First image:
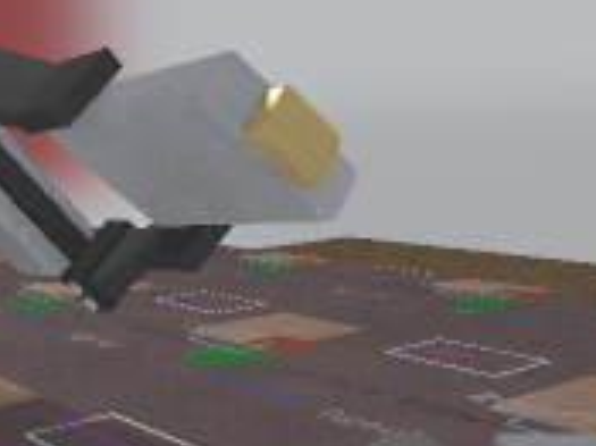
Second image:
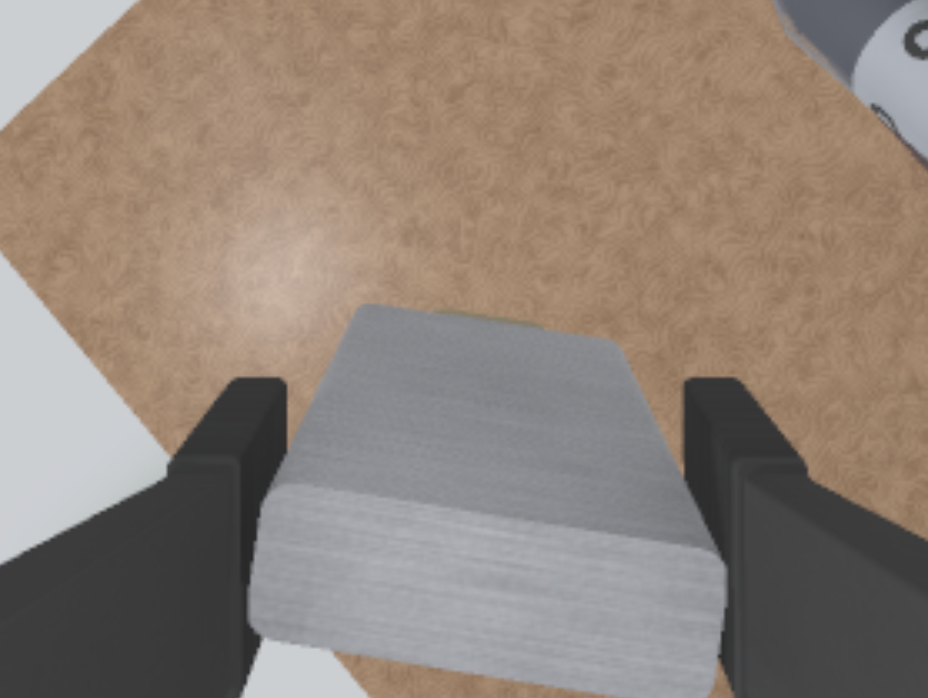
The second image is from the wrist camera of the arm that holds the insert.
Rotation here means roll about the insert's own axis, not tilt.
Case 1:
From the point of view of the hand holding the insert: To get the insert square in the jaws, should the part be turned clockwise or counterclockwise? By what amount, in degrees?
8.8° counterclockwise
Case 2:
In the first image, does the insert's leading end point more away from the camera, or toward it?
Toward
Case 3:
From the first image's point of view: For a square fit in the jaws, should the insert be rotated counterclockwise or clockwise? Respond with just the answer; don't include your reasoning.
Clockwise
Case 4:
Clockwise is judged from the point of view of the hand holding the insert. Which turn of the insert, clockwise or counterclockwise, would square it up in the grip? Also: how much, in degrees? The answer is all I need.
8.8° counterclockwise
